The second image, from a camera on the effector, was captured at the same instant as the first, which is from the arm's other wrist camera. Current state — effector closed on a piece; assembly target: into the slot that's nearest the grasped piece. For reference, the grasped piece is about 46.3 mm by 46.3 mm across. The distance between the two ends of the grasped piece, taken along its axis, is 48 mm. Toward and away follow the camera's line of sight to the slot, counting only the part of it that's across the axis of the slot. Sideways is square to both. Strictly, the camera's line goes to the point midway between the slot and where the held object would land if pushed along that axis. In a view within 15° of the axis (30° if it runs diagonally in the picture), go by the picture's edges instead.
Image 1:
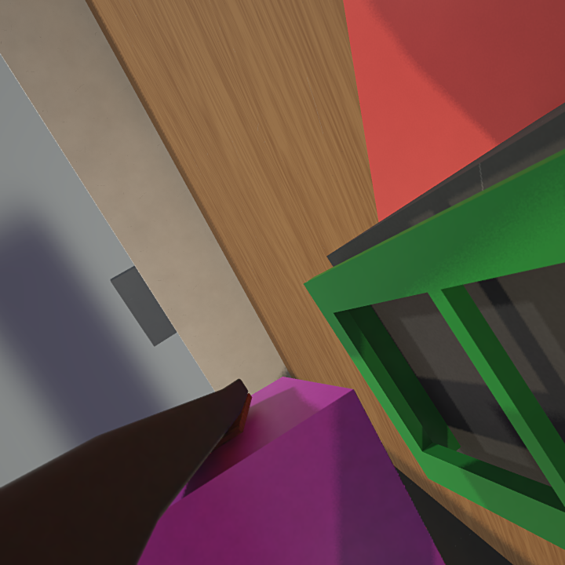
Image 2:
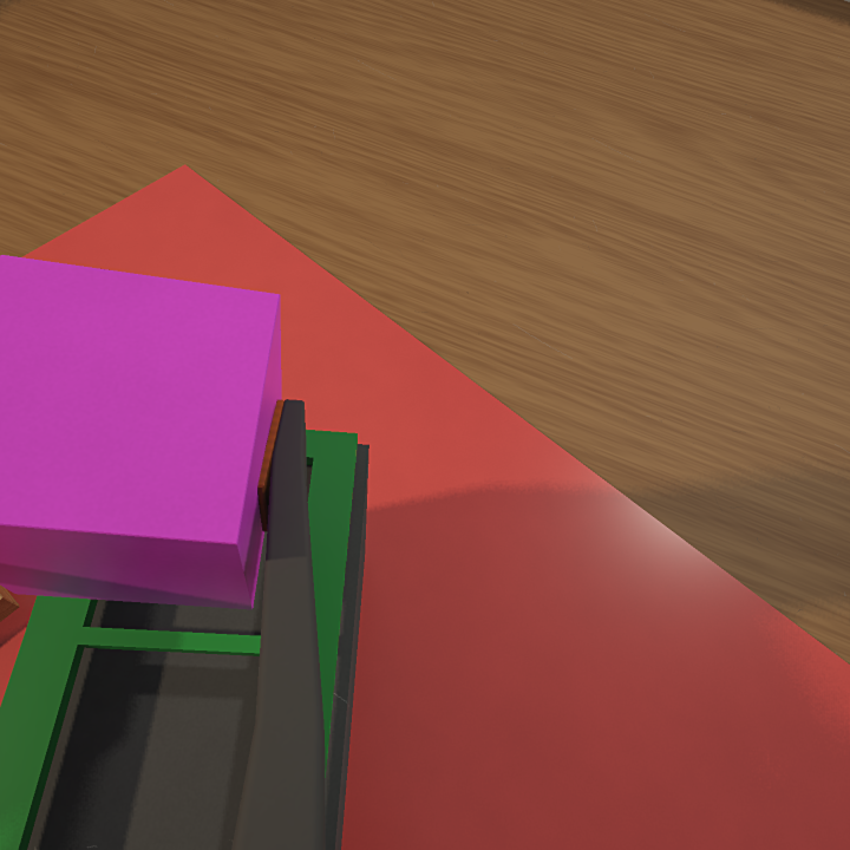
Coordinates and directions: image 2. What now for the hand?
Swing the piece's tail end 6° to the left, pivoting on its leading end. Move the piece 5.1 mm to the right. Then slide it straight in.
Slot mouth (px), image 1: [424, 390]
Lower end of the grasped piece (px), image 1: [358, 474]
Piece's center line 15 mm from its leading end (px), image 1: [302, 515]
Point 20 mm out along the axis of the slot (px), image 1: [360, 443]
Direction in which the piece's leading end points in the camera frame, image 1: [0.85, -0.43, 0.31]
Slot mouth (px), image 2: [207, 535]
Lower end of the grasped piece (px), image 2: [162, 496]
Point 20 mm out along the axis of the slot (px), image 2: [189, 505]
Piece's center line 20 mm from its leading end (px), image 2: [144, 460]
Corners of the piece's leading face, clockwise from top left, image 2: [80, 394], [282, 417], [252, 610], [15, 594]
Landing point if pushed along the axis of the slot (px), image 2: [187, 533]
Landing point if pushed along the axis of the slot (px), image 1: [435, 408]
